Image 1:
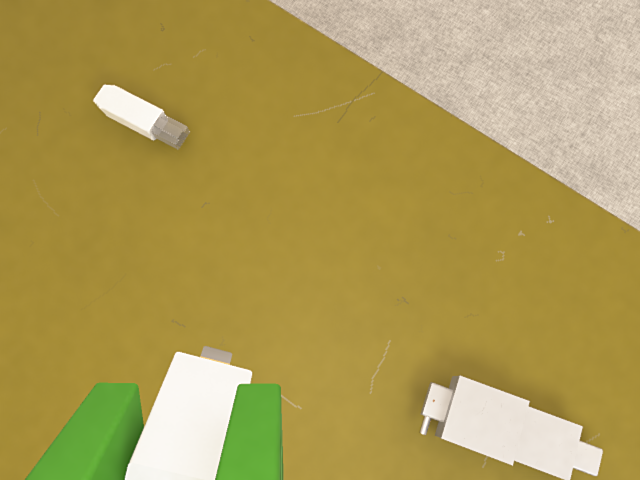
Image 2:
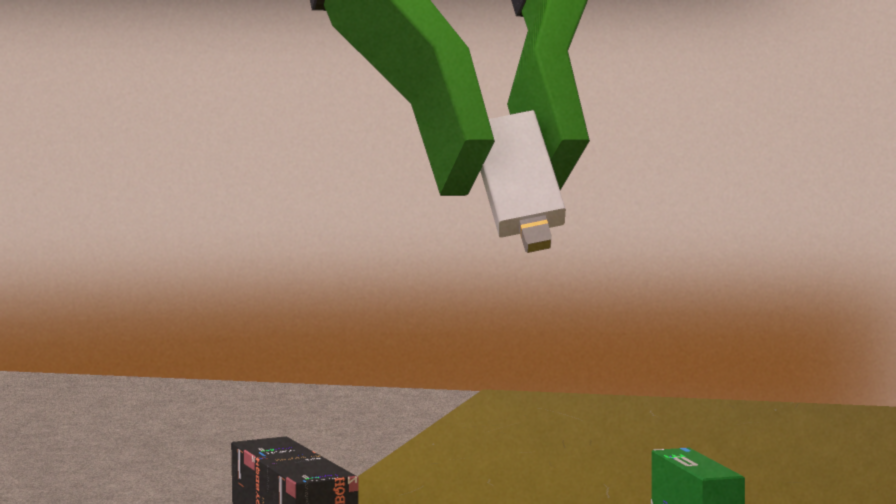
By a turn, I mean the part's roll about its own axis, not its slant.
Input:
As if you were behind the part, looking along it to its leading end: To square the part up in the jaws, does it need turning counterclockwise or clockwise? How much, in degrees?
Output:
counterclockwise, 17°

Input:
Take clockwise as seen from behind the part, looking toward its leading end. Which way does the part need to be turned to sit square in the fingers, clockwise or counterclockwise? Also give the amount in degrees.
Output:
counterclockwise, 17°

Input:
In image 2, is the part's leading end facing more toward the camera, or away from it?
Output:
toward

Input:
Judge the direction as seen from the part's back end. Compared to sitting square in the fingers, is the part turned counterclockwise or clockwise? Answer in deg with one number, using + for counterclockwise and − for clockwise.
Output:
-17

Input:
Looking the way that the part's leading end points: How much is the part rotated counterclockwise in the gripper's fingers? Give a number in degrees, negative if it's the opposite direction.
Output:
-17
